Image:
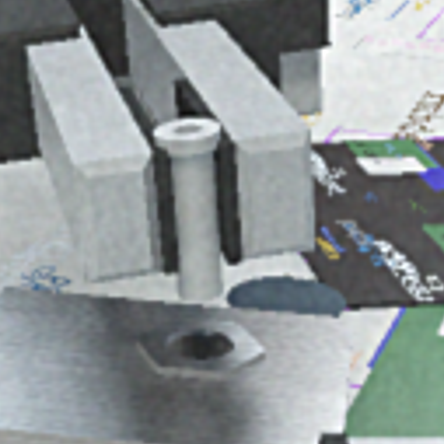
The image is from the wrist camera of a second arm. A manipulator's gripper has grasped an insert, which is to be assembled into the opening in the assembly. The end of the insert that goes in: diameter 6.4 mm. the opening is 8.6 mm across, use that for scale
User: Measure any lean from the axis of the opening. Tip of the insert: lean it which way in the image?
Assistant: Left
